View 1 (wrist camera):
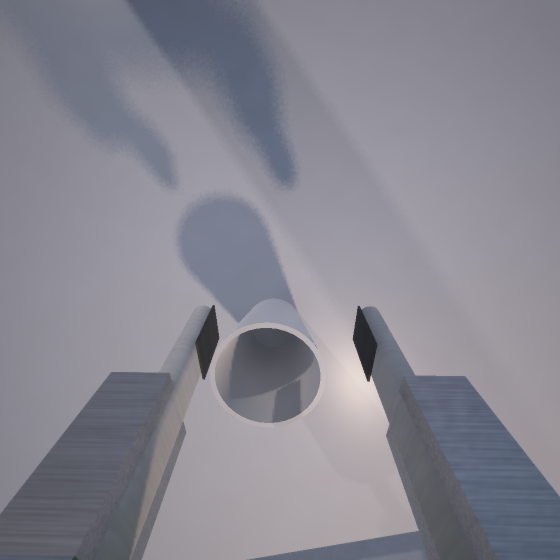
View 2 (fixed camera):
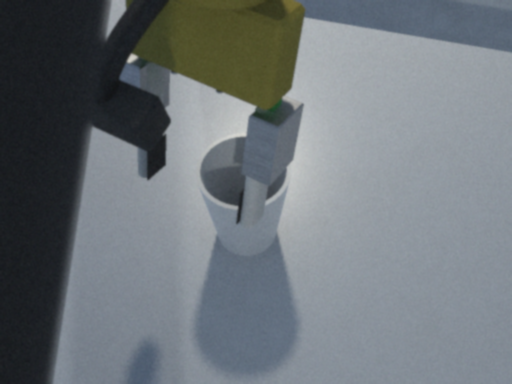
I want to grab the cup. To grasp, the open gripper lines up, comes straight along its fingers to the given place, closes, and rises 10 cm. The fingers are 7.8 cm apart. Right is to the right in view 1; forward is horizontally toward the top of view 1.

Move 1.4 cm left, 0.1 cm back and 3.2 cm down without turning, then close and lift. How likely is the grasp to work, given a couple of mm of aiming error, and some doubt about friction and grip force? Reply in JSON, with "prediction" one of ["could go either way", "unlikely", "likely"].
{"prediction": "unlikely"}
